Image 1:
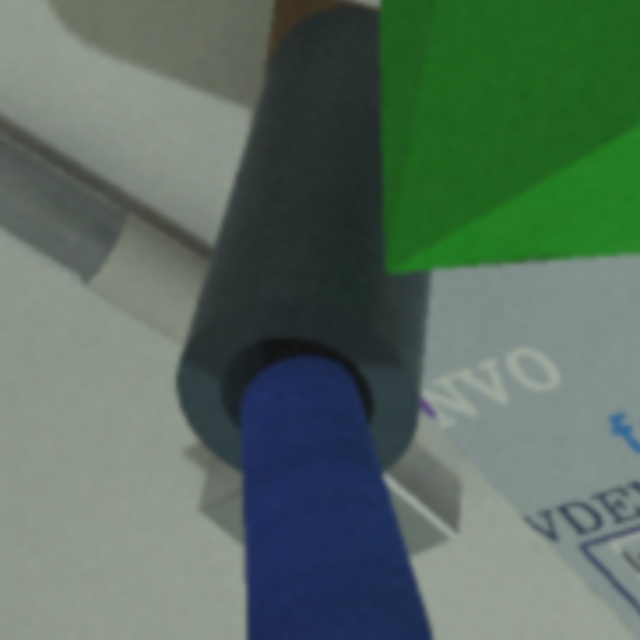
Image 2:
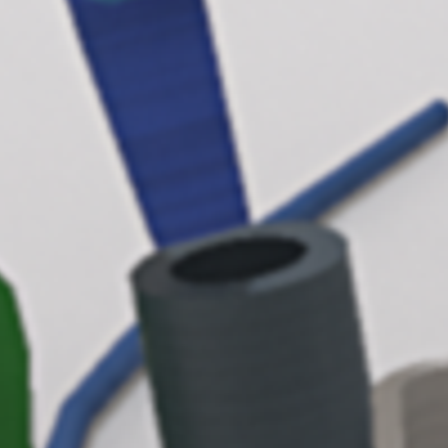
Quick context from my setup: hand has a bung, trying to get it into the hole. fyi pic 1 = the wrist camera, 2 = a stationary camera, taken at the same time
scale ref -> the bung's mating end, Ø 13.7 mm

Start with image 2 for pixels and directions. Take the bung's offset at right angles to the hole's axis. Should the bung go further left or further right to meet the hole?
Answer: right
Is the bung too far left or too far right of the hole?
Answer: left
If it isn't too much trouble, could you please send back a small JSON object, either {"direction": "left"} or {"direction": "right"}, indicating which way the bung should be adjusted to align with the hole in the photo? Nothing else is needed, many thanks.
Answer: {"direction": "right"}
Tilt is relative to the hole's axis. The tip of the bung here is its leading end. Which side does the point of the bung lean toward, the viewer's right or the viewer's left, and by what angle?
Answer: The viewer's right, 6°
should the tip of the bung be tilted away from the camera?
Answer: yes
